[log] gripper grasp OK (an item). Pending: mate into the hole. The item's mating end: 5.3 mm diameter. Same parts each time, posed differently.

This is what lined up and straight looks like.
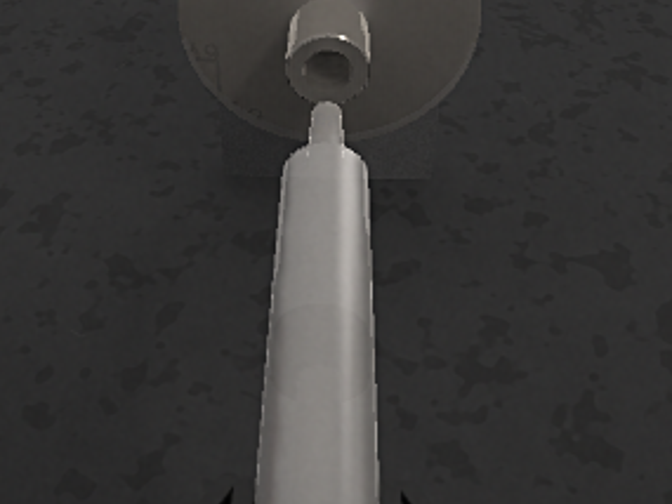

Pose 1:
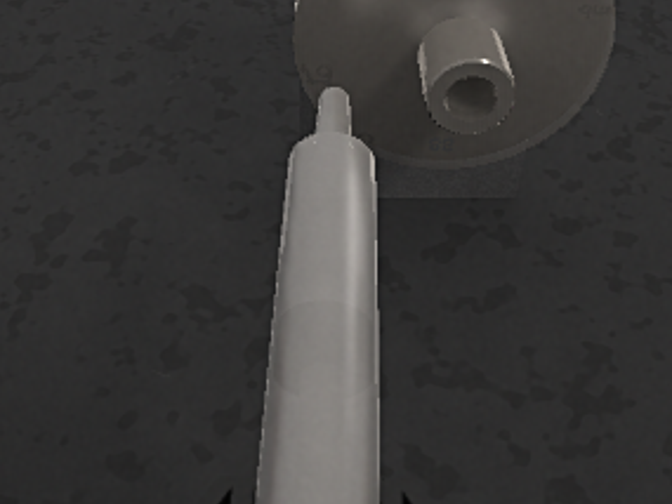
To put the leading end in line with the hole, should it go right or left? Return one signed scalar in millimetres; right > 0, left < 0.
+20.0

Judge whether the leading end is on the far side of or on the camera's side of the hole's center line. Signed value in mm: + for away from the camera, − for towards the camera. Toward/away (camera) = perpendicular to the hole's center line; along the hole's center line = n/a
-3.0
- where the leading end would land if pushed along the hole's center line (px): (334, 97)
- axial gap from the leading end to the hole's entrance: 0.2 mm
